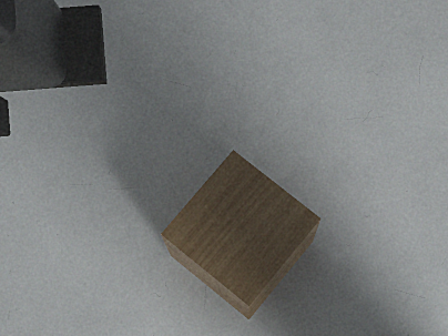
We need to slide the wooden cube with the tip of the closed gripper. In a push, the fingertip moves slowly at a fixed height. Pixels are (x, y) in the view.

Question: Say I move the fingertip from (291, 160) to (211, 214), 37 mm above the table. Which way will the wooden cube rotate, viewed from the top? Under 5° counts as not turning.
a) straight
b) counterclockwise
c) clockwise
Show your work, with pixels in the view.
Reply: In the view, it goes mostly left.
The center of mass is at (241, 238).
The push's line passes above the center of mass.
Pushing left, above the center of mass, turns it counterclockwise.
Answer: b
